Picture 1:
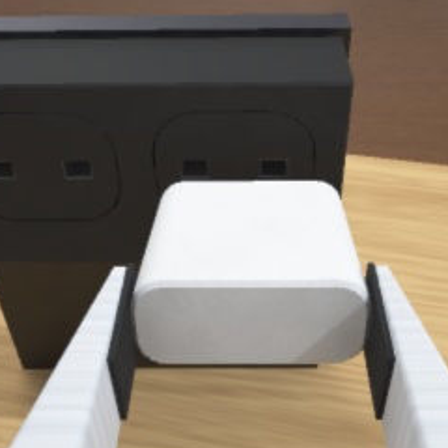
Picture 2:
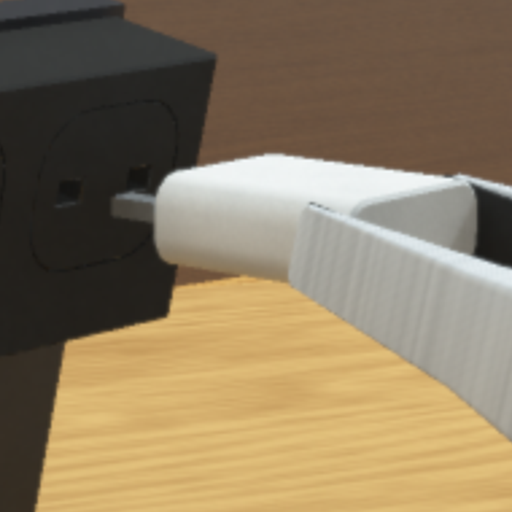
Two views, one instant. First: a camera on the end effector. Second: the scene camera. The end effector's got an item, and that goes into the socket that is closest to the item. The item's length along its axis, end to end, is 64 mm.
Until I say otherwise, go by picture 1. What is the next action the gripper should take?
Swing the item's back end 12 deg farther from the camera, pivoting on its tip. Move the item 5 mm left. Then push it straight in.
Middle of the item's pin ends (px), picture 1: [250, 188]
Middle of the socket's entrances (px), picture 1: [234, 169]
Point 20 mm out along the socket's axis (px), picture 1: [232, 212]
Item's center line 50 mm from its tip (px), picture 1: [250, 285]
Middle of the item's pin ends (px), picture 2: [154, 197]
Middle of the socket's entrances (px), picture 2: [105, 185]
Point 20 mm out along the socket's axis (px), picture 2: [179, 217]
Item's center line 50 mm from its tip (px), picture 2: [354, 228]
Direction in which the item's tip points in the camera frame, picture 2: [-0.68, -0.11, 0.72]
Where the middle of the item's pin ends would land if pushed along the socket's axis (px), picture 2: [119, 182]
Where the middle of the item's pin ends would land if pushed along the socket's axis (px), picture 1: [250, 168]

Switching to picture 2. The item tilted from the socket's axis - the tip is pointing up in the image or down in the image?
Down

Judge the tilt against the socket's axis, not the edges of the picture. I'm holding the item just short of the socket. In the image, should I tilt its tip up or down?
Up

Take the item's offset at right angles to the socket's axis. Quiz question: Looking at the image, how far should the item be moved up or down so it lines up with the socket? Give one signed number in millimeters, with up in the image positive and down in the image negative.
-2 mm

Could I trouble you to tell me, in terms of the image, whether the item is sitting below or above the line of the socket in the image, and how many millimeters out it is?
Above, 2 mm
